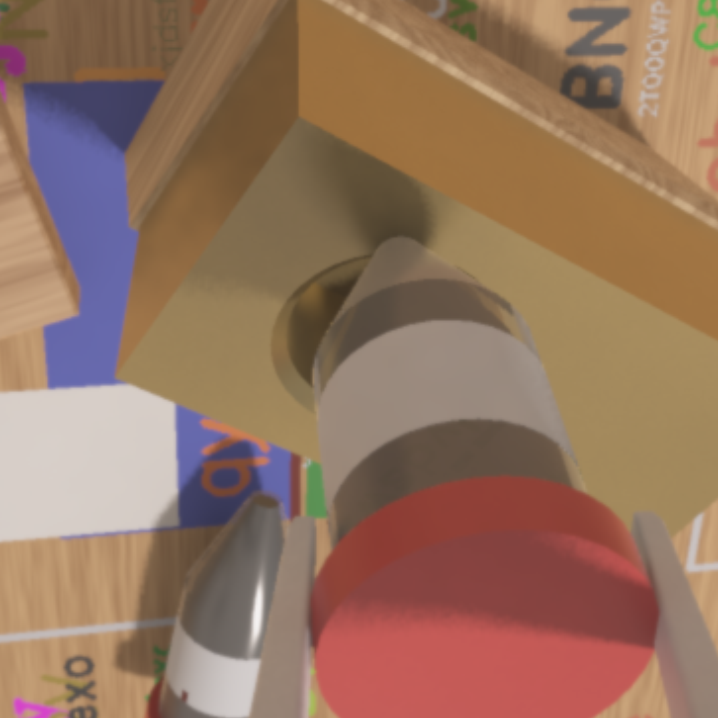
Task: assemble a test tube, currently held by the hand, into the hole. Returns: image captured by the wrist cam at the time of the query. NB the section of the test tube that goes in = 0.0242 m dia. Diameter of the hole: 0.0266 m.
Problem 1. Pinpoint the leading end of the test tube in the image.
(398, 257)
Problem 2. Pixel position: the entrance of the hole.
(388, 346)
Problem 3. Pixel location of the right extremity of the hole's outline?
(490, 336)
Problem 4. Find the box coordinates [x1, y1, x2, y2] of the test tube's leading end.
[374, 236, 423, 277]
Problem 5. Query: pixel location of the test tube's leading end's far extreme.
(401, 277)
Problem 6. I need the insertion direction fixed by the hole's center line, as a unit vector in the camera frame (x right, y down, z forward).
[-0.05, -0.61, 0.79]
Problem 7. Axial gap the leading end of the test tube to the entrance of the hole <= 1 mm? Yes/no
Yes
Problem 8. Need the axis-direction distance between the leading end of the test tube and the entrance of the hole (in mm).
0.4 mm
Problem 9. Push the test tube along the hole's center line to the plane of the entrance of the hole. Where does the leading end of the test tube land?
(398, 255)
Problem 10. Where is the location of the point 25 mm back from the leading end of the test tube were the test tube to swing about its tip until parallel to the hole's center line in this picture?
(415, 398)
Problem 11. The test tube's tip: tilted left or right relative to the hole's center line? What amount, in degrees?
Left, 4 degrees
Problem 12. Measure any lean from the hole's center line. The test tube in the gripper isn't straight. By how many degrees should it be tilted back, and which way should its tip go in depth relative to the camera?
2°, tip toward the camera
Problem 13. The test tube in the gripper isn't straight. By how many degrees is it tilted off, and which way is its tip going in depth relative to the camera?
2°, tip away from the camera
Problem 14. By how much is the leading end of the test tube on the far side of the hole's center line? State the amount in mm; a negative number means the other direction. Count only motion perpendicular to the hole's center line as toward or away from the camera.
-14.6
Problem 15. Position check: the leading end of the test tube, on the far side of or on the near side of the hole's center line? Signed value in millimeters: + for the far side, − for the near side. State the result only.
-14.6
